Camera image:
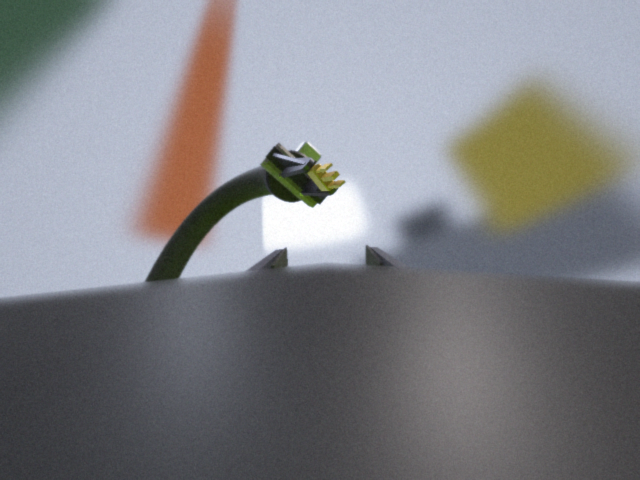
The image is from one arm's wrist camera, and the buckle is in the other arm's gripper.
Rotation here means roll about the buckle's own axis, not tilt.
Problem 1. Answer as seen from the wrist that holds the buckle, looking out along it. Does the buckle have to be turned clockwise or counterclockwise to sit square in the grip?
Clockwise
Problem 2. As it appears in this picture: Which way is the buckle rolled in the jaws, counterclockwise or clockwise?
Clockwise
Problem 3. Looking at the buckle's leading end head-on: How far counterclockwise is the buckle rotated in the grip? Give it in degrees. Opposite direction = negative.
-8
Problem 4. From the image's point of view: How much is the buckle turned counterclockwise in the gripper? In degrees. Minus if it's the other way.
-8
